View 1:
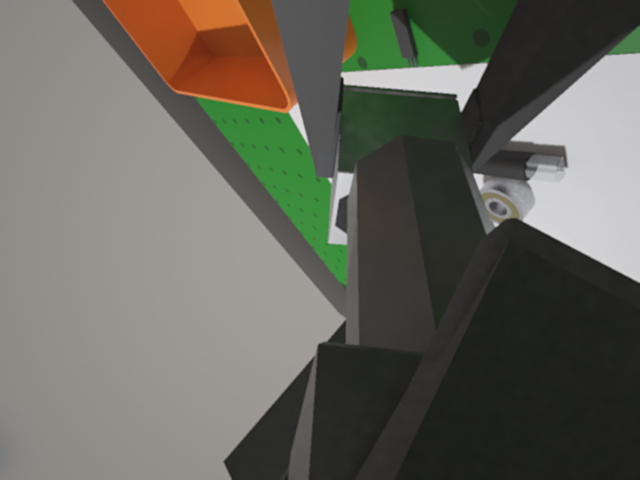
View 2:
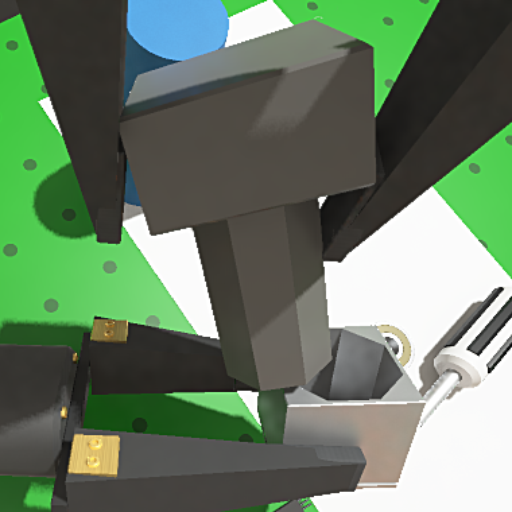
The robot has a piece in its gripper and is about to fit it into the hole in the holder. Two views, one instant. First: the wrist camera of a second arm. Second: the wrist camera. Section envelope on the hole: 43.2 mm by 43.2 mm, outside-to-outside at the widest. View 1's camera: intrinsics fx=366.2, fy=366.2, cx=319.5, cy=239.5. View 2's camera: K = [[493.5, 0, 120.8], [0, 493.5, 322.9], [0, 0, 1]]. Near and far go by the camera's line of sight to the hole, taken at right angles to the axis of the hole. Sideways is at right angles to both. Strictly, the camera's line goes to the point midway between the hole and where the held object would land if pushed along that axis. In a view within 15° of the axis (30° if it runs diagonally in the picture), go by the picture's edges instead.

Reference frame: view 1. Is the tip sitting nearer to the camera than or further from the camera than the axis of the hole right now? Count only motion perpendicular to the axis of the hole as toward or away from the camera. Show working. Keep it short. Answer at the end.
View 1: tip at [408, 187], hole at [391, 217]
View 2: tip at [275, 355], hole at [335, 361]
Let g be the gap along the axis, d the offset away from view 1's camera, and s the offset to the right in view 1
s ≈ 6.6 mm
In view 1 it looks -9.7 mm out along the axis: 0.82 g + 0.58 d - 0.02 s = -9.7
In view 2 it looks -21.5 mm across the axis (right is positive): 0.79 d - 0.62 s = -21.5
Solving: g = 3.9 mm, d = -22.0 mm
Final answer: nearer
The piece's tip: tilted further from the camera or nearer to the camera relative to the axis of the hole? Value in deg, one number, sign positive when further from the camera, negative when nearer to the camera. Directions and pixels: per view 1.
11
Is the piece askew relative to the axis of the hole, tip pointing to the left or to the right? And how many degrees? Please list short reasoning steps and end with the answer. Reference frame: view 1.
Tip at [408, 187]
50 mm back along its center line: [430, 318]
If it were straight, that would be at [420, 335]
The difference has a component of 9.6 px to the right
At about 4.15 px/mm, that's 9.6 / 4.15 = 2.3 mm
Its rear end leans asin(2.3 / 50) = 3° that way, so its tip points to the left
Final answer: 3° left
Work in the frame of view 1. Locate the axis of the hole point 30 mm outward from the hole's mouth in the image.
[394, 287]
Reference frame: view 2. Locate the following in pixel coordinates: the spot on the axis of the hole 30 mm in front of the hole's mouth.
[348, 296]
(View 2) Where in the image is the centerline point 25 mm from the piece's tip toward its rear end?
[267, 303]
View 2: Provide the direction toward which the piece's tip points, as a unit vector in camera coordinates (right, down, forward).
[0.29, 0.79, 0.54]
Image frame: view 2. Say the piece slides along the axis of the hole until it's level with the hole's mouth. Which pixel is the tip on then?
[274, 363]
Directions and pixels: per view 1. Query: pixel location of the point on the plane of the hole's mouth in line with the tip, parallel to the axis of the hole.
[407, 178]
